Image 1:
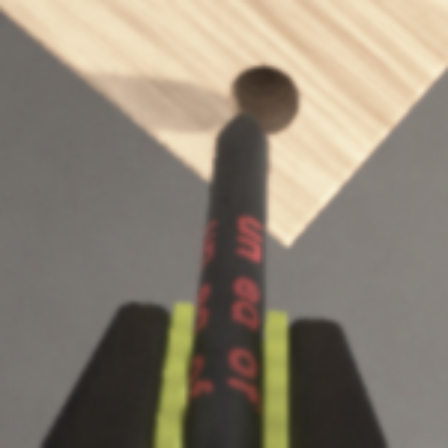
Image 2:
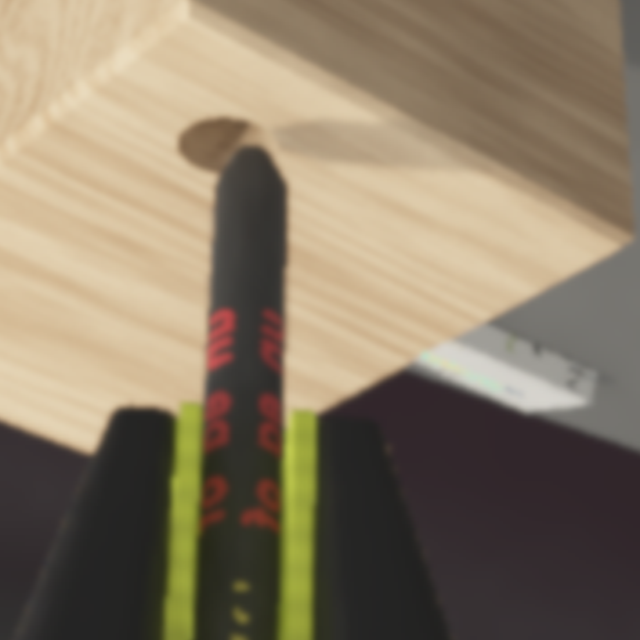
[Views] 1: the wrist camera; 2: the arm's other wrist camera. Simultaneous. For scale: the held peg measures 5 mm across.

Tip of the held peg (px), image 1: [243, 125]
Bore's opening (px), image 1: [263, 100]
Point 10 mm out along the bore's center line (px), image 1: [261, 149]
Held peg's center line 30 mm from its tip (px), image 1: [223, 404]
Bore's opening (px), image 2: [226, 146]
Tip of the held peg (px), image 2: [252, 157]
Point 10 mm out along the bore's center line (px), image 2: [221, 272]
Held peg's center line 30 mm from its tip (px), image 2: [239, 529]
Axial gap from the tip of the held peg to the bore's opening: 2.0 mm
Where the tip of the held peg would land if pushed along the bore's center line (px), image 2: [253, 133]
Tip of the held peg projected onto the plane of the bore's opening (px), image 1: [244, 116]
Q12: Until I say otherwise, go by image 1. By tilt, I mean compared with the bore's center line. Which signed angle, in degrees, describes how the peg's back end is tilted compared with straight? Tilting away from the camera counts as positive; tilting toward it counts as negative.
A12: +10°
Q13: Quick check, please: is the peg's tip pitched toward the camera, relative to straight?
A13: Yes
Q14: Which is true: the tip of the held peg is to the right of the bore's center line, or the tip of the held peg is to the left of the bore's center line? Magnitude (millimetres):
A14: Left, 1.7 mm
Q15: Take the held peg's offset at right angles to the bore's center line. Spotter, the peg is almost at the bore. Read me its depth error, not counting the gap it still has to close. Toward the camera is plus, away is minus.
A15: -1.7 mm
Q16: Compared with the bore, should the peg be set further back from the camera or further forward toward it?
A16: Further forward
